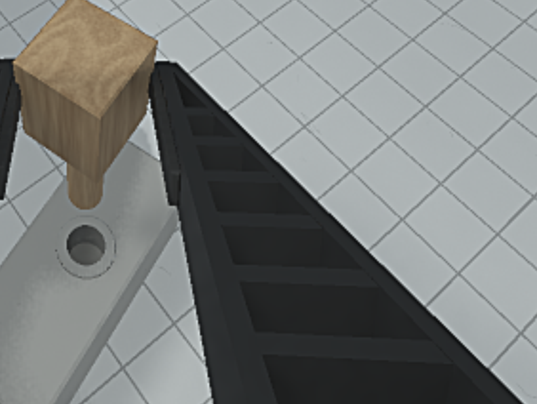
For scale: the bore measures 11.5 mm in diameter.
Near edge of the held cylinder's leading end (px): (85, 207)
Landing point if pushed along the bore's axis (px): (85, 232)
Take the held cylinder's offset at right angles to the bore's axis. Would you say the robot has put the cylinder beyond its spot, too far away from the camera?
Yes
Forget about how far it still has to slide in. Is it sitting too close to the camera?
No
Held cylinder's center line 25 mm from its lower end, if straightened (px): (85, 154)
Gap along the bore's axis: 32.1 mm
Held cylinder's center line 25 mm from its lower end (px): (85, 154)
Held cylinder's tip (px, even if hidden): (85, 193)
